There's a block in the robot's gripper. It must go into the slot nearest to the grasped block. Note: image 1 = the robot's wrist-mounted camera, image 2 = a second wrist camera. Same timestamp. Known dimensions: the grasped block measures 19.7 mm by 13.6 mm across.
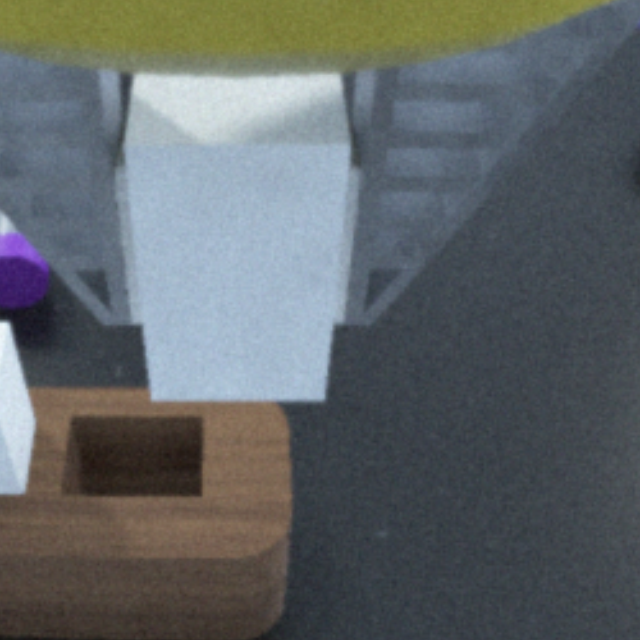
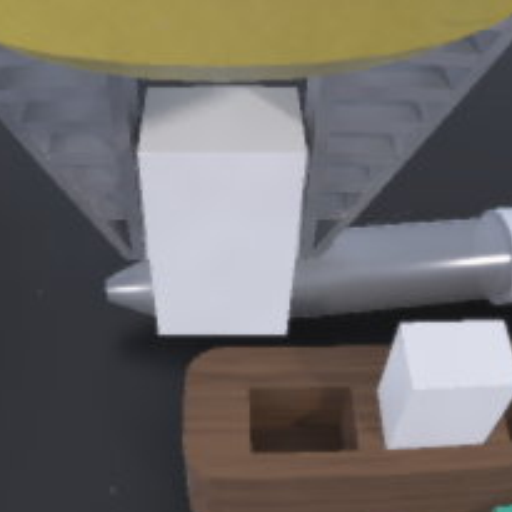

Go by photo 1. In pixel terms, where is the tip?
[237, 354]
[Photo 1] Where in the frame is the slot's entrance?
[133, 455]
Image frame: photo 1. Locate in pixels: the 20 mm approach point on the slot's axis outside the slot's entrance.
[120, 369]
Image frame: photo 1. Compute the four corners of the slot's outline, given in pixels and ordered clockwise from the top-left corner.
[70, 415], [203, 416], [202, 497], [60, 495]
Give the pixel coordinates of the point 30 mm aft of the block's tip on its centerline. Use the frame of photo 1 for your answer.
[237, 154]
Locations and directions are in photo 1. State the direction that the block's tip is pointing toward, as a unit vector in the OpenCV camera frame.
[-0.01, 0.67, 0.74]
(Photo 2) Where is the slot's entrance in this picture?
[302, 419]
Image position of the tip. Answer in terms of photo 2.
[222, 300]
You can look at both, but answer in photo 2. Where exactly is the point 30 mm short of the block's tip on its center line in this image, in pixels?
[222, 157]
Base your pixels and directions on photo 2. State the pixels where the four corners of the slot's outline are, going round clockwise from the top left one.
[248, 388], [351, 386], [358, 450], [250, 453]
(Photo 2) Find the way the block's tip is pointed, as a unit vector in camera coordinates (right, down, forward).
[-0.01, 0.67, 0.74]
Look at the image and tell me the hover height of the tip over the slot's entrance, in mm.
29.9 mm
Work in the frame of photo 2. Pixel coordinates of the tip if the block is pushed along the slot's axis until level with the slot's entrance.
[222, 394]
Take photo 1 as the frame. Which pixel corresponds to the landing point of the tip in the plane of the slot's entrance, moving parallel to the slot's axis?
[238, 488]
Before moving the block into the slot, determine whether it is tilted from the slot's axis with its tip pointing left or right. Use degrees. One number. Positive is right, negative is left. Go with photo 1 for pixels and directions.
0
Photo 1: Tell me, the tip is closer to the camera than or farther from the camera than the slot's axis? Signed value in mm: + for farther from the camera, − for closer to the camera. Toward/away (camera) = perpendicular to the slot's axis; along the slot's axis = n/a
-7.2
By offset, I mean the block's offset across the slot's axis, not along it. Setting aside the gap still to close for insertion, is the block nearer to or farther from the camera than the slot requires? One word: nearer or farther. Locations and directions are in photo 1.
nearer
